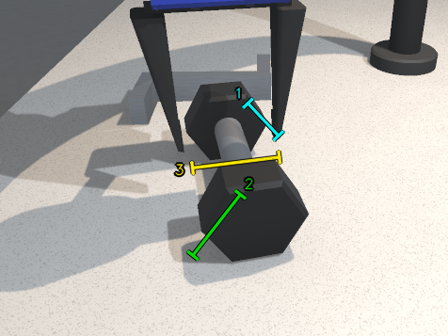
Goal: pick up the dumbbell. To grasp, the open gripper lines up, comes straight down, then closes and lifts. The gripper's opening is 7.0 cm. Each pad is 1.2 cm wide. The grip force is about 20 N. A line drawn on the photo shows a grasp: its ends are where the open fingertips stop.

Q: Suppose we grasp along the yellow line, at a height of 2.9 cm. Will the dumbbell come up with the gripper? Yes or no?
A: Yes
